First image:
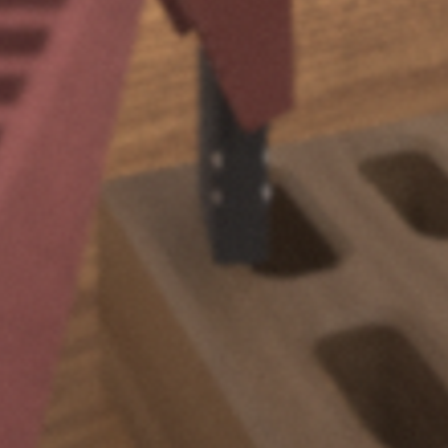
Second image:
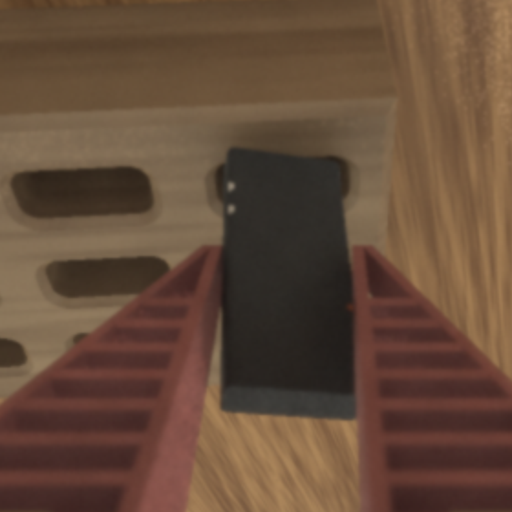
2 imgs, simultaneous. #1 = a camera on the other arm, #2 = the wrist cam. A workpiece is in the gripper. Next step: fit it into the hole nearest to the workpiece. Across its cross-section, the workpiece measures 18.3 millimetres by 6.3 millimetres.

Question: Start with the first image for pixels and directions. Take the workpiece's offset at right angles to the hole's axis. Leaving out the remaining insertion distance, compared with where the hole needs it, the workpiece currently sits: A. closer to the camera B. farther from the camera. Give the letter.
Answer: A

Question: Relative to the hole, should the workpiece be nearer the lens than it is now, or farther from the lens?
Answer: Farther

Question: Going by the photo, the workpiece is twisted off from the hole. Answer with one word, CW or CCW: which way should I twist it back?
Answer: CCW

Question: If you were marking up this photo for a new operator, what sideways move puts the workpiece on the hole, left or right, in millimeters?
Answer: Right, 4.8 mm

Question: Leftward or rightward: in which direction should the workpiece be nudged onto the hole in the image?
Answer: Rightward

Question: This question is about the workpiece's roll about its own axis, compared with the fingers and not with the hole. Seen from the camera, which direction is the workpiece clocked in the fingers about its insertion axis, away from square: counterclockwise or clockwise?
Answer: clockwise

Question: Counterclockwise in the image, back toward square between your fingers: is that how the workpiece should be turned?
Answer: Yes
